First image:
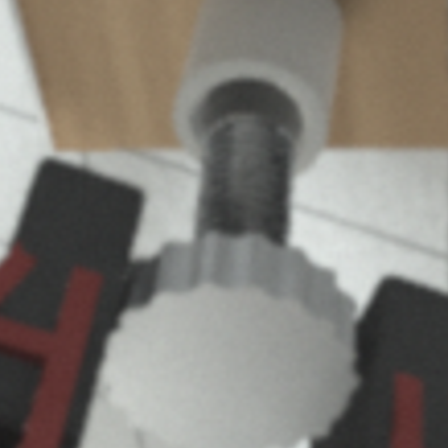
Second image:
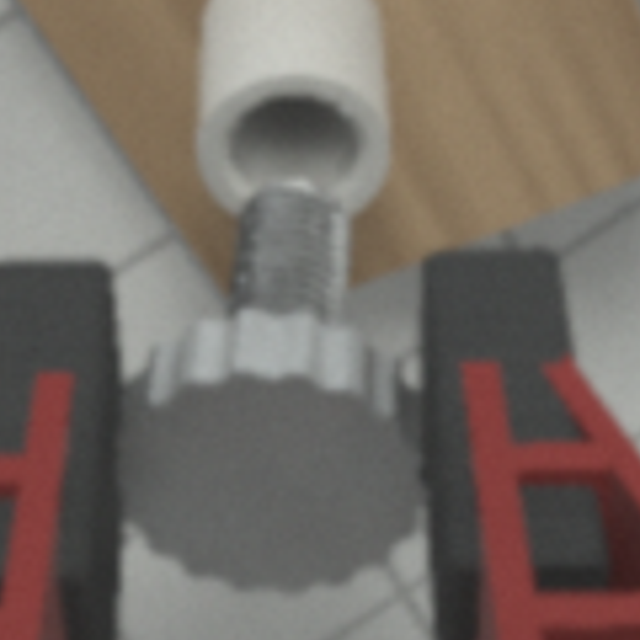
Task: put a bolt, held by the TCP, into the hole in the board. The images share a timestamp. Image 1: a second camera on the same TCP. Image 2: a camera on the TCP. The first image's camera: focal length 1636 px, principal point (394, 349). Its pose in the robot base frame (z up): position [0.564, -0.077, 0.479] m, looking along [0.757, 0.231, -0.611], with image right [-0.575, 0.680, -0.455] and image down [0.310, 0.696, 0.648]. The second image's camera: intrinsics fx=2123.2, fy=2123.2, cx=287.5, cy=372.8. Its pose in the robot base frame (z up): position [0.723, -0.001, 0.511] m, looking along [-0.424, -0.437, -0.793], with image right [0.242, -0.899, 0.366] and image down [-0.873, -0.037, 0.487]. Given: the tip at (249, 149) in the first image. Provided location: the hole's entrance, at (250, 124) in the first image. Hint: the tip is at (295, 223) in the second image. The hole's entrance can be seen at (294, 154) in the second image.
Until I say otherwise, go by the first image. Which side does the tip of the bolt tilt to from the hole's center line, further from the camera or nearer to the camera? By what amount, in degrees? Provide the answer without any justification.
Nearer, 1.1°

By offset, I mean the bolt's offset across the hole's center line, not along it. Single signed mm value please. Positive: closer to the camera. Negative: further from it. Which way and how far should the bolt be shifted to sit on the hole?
-1.8

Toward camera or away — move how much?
1.8 mm away from the camera.

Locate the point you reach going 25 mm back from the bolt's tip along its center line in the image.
(230, 369)

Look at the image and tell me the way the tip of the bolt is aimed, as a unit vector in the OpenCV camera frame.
[0.00, -0.73, 0.68]

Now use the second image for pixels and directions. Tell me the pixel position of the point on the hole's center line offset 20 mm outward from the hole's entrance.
(298, 344)

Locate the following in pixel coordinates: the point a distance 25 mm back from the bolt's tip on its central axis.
(269, 480)

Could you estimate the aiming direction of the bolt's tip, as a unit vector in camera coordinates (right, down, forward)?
[0.06, -0.67, 0.74]

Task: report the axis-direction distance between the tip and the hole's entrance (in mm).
5.5 mm

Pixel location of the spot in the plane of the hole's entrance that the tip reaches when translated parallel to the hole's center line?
(293, 175)

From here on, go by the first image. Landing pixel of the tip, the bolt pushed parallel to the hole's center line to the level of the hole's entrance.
(257, 109)
